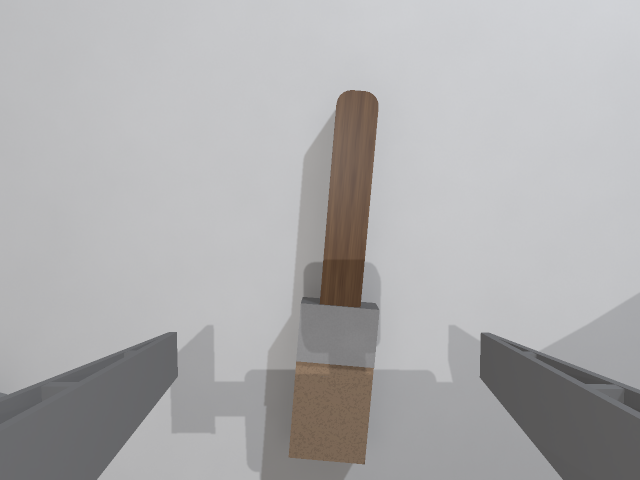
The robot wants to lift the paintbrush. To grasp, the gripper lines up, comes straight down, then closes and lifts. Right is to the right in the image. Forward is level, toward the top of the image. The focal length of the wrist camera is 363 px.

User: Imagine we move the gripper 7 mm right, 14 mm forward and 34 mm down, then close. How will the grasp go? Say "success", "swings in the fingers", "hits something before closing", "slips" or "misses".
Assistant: success
